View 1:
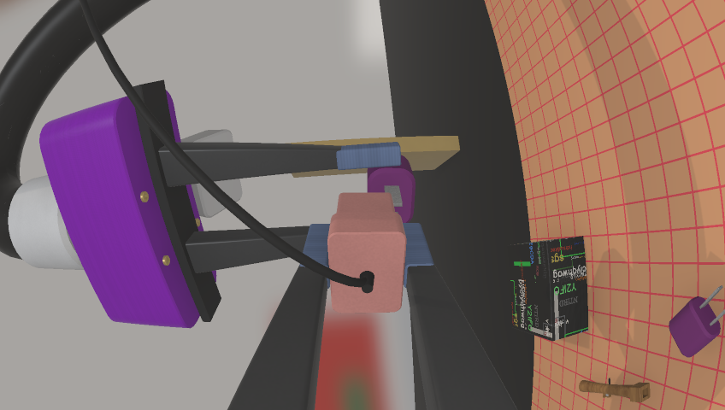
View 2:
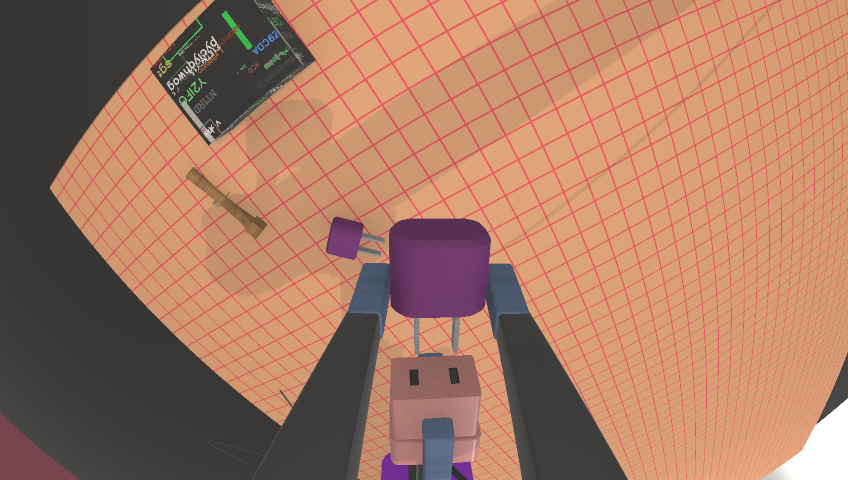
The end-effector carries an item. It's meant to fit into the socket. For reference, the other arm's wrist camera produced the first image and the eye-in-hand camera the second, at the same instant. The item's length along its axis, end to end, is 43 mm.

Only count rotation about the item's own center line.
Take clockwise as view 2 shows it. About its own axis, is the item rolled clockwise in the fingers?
no
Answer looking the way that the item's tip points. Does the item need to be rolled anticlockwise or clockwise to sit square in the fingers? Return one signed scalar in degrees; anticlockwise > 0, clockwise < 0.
-4
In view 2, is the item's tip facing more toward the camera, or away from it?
away
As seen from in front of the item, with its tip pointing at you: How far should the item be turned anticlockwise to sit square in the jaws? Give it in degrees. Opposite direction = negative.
4
